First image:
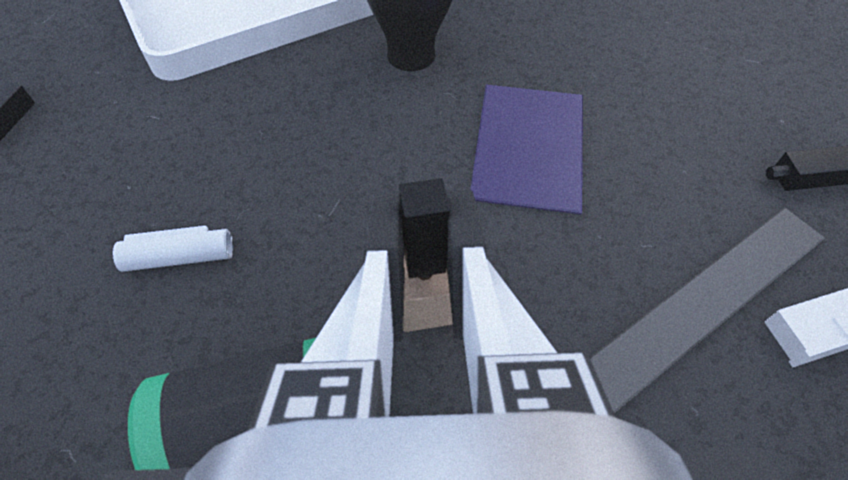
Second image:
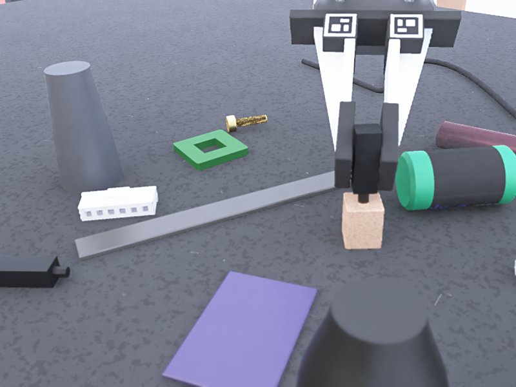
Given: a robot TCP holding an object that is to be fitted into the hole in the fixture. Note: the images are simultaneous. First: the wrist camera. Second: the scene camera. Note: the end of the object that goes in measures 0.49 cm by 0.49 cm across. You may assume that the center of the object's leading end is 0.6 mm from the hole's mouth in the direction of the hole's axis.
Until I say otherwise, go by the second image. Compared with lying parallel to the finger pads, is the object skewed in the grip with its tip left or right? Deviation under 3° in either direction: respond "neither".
neither
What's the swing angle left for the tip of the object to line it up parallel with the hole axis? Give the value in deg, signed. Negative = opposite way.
0
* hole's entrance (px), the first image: (424, 272)
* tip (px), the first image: (424, 271)
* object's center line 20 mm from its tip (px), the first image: (424, 234)
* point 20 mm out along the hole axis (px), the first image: (424, 235)
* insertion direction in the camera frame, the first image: [0.00, 0.54, 0.84]
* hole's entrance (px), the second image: (363, 200)
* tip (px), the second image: (363, 199)
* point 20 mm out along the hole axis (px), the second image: (365, 163)
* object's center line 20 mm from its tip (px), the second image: (365, 161)
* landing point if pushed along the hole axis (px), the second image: (363, 201)
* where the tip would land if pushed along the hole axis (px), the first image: (424, 272)
